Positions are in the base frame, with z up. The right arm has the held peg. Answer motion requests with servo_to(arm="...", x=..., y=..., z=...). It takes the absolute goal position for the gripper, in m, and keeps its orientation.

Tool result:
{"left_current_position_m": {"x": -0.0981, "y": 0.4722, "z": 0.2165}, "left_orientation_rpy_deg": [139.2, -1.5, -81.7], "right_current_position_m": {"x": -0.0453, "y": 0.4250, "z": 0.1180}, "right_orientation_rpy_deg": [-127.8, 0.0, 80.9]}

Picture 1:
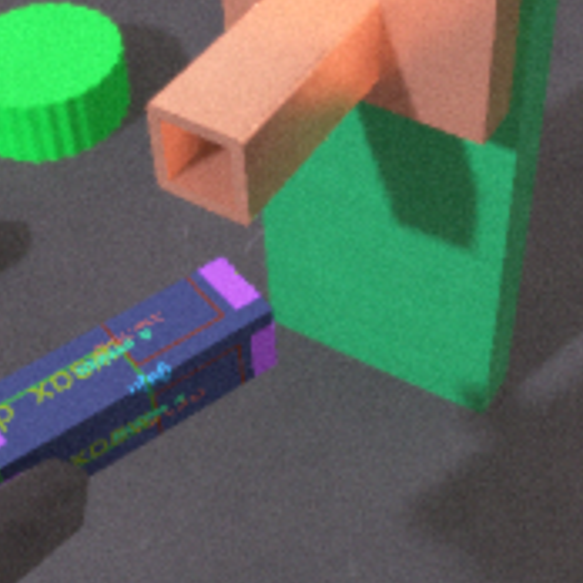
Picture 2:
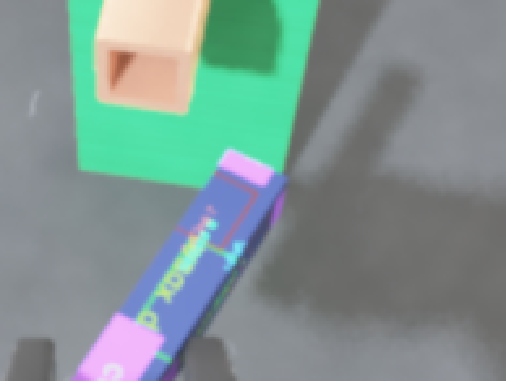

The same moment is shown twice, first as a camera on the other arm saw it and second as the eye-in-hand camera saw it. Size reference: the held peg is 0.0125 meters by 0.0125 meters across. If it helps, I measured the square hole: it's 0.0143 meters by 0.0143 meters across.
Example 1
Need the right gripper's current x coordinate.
-0.0453
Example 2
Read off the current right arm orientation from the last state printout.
[-127.8, 0.0, 80.9]
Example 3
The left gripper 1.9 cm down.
servo_to(arm="left", x=-0.0981, y=0.4722, z=0.1975)
